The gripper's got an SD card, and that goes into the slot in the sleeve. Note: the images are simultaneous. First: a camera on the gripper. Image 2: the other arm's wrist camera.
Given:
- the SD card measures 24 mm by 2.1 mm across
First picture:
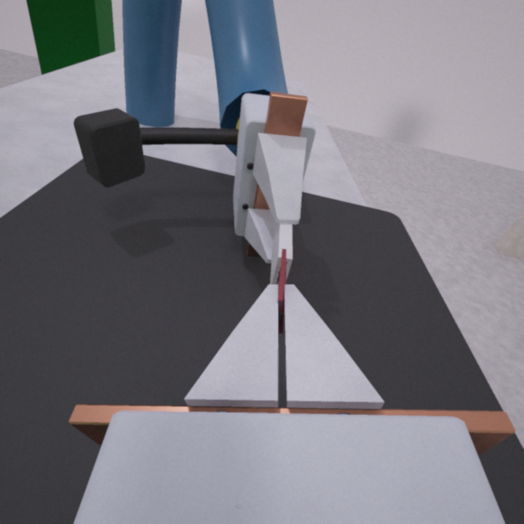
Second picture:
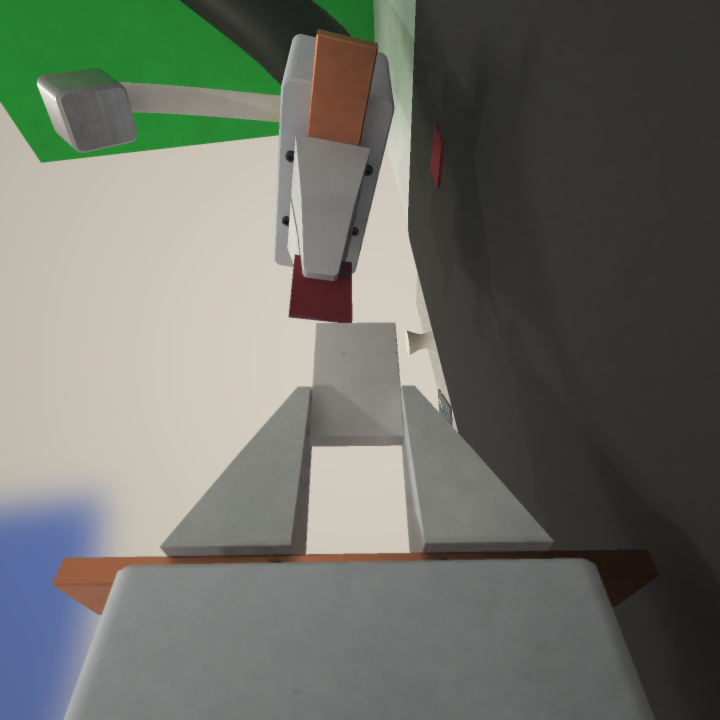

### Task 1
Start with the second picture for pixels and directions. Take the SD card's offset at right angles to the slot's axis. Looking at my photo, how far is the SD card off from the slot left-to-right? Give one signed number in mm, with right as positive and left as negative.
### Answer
-13 mm

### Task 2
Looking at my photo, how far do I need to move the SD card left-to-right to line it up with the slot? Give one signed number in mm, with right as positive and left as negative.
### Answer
+13 mm

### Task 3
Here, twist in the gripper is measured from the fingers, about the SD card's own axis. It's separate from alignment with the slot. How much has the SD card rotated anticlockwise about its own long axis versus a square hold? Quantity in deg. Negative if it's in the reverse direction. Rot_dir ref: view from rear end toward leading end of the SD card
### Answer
0.0

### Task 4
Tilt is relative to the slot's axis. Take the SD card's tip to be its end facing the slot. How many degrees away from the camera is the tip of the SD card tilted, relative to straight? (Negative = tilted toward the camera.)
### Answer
2.0°

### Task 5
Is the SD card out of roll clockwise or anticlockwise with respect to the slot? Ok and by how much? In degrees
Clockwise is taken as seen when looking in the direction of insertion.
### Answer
10.9° anticlockwise
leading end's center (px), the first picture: [284, 266]
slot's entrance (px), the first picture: [280, 277]
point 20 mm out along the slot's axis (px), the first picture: [279, 306]
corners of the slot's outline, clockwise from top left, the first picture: [282, 260], [287, 261], [278, 292], [274, 291]
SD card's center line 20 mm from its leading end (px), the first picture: [282, 296]
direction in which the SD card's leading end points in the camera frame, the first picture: [0.10, -0.69, 0.72]
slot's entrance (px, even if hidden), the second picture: [355, 329]
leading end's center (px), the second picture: [320, 319]
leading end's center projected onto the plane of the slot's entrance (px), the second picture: [320, 329]
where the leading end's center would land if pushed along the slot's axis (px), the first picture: [284, 260]
